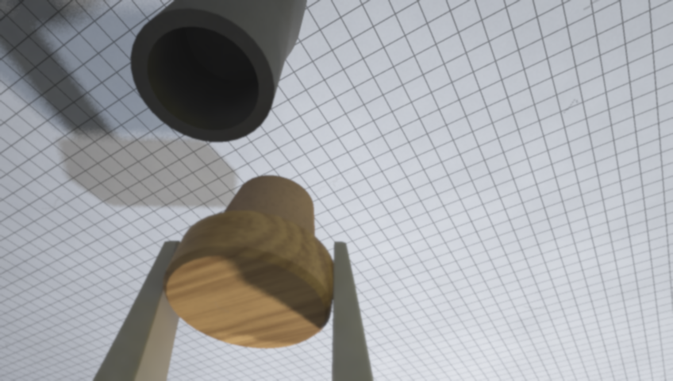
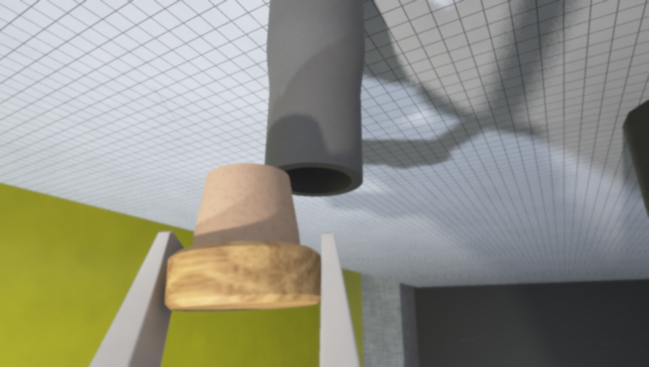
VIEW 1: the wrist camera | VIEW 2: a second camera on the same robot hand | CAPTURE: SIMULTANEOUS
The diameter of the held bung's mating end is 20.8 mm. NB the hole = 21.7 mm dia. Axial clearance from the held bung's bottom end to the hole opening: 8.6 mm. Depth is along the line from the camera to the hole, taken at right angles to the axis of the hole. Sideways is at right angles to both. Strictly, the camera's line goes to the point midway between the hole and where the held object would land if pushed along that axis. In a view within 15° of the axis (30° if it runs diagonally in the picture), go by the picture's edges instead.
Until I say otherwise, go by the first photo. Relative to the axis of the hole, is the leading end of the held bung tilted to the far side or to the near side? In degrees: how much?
1.9° to the near side

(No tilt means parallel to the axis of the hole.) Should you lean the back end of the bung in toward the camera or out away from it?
toward

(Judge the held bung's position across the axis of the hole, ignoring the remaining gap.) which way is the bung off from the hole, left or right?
right

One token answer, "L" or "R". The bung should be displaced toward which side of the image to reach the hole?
L

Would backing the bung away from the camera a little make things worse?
Yes

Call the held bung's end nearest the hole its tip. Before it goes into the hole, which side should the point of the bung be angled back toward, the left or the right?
It should be angled back toward the left.

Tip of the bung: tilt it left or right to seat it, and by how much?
Left by 3.1°
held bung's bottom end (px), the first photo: (275, 205)
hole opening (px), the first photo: (204, 82)
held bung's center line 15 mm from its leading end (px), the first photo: (260, 258)
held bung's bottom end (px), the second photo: (248, 179)
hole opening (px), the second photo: (313, 181)
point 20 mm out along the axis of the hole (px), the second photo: (312, 252)
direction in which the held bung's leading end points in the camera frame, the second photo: [-0.05, -0.94, 0.35]
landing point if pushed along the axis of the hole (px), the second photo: (251, 142)
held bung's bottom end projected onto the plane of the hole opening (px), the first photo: (280, 181)
